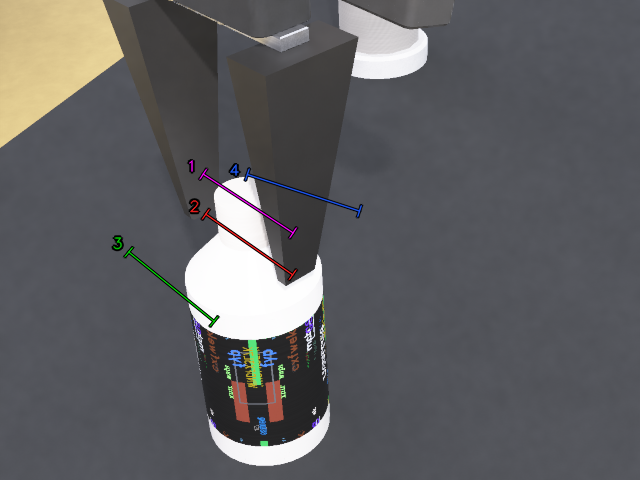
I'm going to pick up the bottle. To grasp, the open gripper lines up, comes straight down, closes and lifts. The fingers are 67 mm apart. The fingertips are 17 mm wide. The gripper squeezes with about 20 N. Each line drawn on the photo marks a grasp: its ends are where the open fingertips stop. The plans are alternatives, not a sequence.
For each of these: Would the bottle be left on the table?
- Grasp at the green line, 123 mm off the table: Yes
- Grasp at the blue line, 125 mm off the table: Yes
